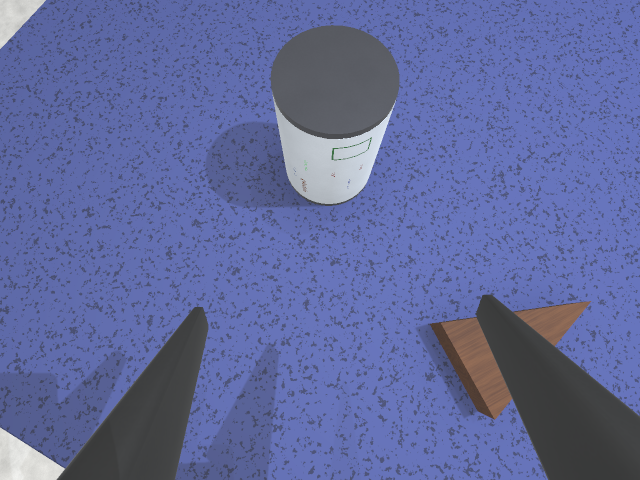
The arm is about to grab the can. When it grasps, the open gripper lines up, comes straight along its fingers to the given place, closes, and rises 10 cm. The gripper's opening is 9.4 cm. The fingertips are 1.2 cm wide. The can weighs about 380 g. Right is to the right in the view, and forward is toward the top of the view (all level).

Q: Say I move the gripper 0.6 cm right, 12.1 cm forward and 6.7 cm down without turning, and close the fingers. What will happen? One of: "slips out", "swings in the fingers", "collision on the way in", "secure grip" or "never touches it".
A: secure grip
